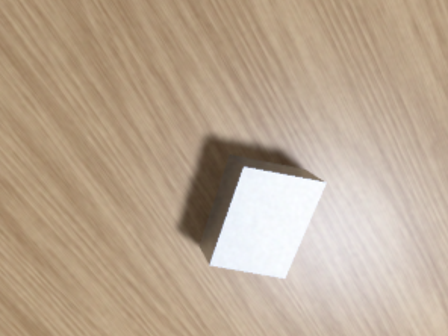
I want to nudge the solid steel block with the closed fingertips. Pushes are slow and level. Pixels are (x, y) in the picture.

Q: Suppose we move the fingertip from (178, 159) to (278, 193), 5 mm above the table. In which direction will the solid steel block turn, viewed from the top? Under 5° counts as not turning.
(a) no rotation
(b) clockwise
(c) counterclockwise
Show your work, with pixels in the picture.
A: In the picture, it goes mostly right.
The center of mass is at (257, 217). Projected to the push's height, it's at (253, 212).
The push's line passes above the center of mass.
Pushing right, above the center of mass, turns it clockwise.
Answer: b
